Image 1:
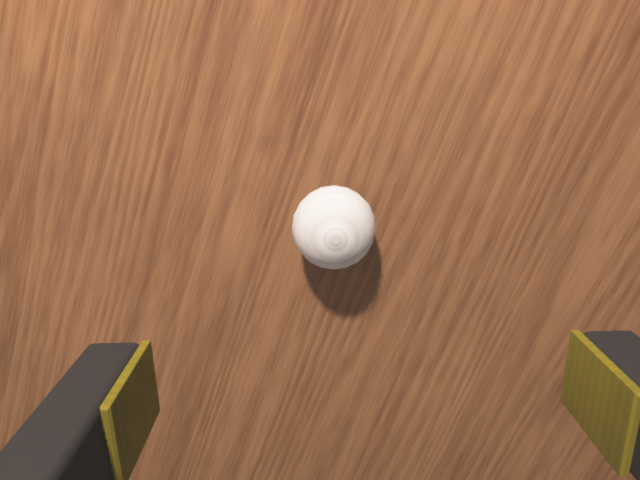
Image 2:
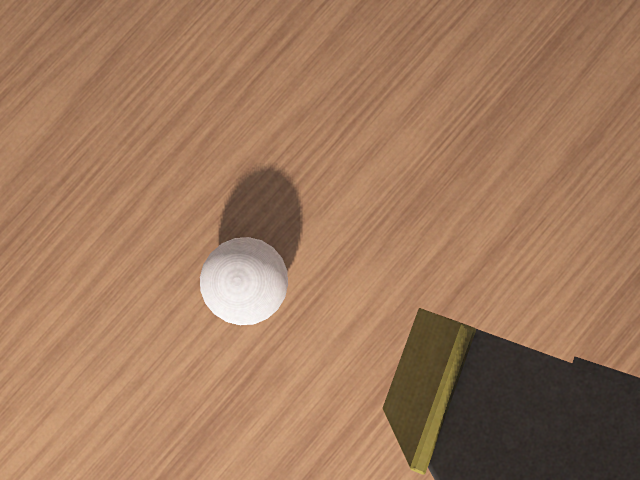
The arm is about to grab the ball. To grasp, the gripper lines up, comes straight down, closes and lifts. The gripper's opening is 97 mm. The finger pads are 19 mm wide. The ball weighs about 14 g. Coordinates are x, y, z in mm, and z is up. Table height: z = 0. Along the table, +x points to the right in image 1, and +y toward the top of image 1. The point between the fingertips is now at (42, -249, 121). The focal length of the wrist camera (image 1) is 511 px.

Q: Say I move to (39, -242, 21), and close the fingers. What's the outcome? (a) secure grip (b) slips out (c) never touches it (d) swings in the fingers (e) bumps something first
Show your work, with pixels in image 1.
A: Open fingertips: (217, 227) and (447, 221)
Their height above the table: 21 mm
Way in: clear.
The fingers overlap it by 15 mm from their tips.
Width at the pads: 33 mm
Once gripped, the pads press on it about 10° from head-on.
Weight: about 14 g
Center of mass: (333, 227), 2 mm horizontally from the middle of where it's gripped
The pads can hold that.
Answer: a

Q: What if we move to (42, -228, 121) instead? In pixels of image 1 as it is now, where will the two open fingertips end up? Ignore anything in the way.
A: (146, 289) and (578, 279)
